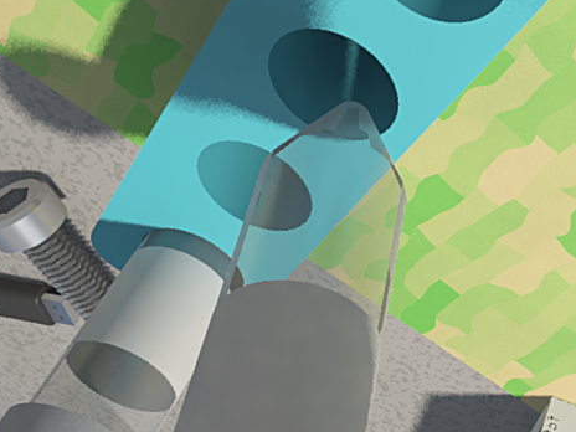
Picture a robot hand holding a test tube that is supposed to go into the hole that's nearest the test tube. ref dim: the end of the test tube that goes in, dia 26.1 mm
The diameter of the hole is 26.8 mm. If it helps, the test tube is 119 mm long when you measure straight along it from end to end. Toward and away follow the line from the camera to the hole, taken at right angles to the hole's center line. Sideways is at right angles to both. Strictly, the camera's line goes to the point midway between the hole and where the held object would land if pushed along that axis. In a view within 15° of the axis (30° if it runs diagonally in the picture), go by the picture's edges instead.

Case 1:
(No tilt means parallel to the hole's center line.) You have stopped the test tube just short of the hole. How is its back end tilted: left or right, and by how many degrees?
Right, 9°
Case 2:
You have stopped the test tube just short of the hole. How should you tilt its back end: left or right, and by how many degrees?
Left, 9°
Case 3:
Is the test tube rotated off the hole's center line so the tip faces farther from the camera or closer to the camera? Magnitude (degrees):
10 degrees farther
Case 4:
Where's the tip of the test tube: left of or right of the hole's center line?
right
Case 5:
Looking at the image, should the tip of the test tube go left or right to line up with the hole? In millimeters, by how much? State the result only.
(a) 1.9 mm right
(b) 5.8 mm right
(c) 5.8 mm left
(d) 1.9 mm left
c
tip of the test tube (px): (352, 115)
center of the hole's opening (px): (333, 86)
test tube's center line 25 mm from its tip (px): (332, 198)
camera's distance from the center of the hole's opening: 21.5 cm
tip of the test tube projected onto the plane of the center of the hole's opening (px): (360, 102)
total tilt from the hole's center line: 14 degrees
